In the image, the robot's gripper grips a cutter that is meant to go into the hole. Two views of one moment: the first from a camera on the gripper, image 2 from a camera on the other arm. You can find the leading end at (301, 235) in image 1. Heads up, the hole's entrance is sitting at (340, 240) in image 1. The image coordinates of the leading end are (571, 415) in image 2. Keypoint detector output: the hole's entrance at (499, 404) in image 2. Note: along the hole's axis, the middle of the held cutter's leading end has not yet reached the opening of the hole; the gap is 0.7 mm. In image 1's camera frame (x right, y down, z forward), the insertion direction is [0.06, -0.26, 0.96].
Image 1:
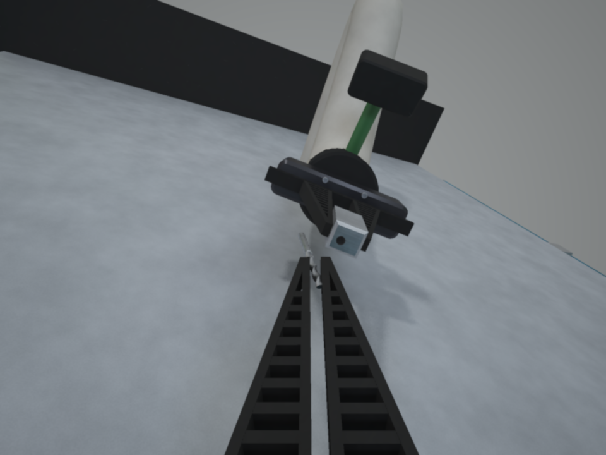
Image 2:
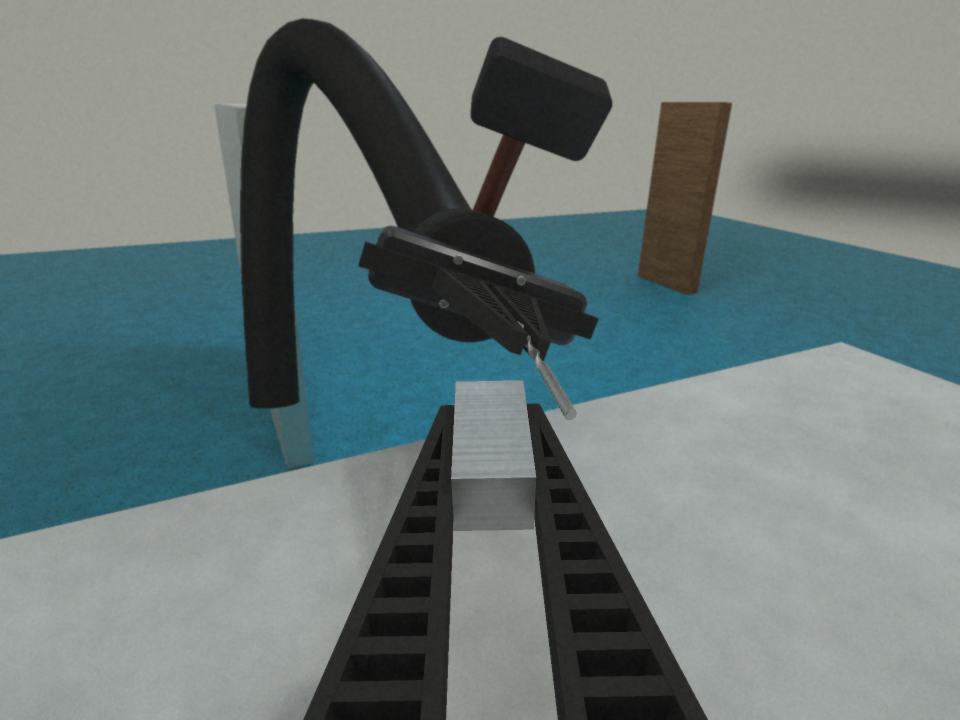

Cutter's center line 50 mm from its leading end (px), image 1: (318, 279)
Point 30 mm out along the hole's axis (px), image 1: (343, 260)
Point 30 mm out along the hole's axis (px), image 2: (496, 349)
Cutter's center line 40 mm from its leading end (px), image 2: (529, 345)
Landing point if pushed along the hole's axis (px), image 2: (571, 417)
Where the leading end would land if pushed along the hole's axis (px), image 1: (301, 234)

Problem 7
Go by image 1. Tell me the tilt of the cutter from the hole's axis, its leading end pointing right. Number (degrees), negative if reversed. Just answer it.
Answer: -12

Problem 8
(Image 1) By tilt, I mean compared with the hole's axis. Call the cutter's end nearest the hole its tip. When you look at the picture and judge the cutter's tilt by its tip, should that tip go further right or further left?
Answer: The tip should go further right.

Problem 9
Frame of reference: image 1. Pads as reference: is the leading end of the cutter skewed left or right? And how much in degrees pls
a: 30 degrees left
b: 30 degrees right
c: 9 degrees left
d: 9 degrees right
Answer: c

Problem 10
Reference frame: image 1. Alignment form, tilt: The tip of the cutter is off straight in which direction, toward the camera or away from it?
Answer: The tip is off straight by 3° toward the camera.

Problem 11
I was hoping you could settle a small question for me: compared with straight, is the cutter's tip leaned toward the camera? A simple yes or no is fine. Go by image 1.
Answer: Yes

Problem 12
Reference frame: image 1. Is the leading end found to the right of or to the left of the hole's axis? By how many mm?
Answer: Left, 20.7 mm

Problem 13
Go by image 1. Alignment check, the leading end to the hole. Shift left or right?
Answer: Right

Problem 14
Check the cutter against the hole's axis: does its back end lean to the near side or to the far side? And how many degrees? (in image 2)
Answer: Near side, 3 degrees

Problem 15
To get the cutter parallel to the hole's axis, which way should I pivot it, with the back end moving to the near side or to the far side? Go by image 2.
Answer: Far side
